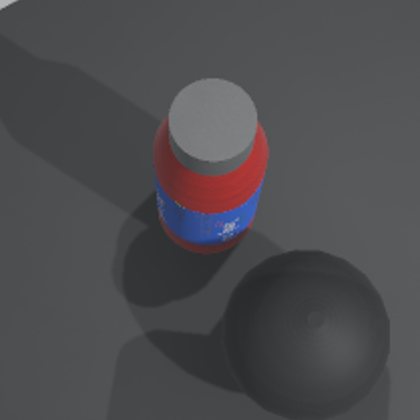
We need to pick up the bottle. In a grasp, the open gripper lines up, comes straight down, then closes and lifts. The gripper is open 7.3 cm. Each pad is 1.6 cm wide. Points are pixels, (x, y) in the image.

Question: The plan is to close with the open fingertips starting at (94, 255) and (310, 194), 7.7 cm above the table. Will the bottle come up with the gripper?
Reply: No.
